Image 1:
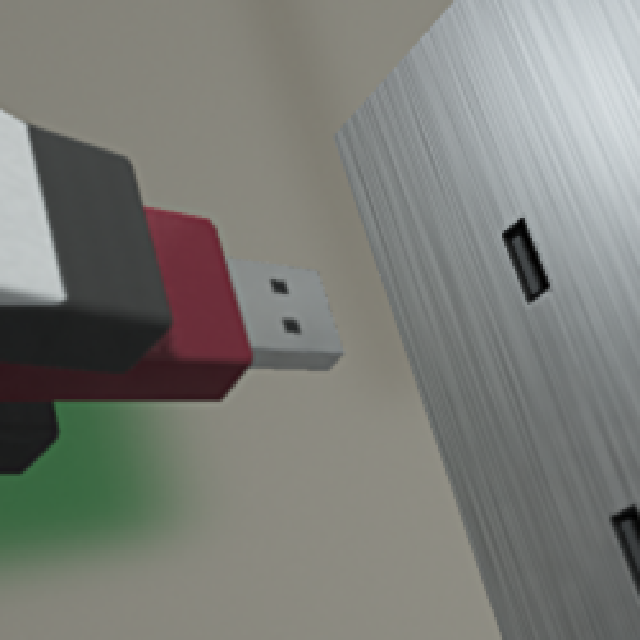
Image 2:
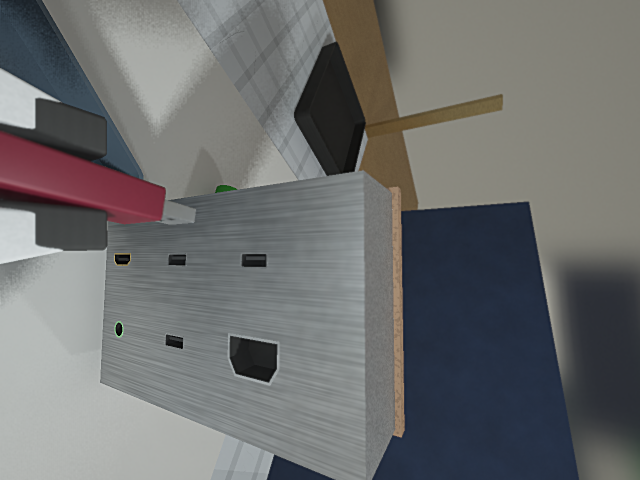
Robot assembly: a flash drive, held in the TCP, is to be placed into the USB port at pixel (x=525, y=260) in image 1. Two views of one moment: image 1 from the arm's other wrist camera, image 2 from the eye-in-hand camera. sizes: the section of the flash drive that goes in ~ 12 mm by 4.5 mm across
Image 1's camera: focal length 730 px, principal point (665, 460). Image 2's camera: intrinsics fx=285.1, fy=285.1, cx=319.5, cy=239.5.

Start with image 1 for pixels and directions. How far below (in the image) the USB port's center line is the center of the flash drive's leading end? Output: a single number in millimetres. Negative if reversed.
14
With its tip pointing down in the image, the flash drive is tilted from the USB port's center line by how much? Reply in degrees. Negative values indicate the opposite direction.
-4
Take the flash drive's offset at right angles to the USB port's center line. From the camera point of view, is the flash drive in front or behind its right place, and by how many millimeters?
Behind, 6 mm
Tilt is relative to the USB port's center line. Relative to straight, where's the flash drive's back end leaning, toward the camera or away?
It's leaning away from the camera.
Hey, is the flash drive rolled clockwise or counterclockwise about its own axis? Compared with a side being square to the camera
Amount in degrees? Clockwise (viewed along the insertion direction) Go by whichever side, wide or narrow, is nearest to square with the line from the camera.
34° counterclockwise
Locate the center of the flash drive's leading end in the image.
(324, 321)
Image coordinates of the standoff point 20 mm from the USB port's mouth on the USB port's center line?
(416, 224)
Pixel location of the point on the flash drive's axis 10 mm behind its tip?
(238, 313)
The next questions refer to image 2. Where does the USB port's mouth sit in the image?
(253, 260)
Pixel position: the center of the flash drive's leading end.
(183, 217)
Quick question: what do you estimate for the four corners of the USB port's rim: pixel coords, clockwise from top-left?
(241, 254), (266, 254), (266, 267), (241, 266)
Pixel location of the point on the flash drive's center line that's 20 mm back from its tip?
(114, 198)
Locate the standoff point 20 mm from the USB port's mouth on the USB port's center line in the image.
(211, 260)
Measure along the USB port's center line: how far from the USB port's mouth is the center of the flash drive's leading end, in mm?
26 mm
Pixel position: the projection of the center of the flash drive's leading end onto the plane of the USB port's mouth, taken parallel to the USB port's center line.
(241, 225)
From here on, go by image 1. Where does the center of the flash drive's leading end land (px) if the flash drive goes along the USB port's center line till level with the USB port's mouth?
(477, 346)
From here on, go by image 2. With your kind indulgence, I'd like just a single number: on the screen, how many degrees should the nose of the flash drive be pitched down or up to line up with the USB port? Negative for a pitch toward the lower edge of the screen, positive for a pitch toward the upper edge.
+6°
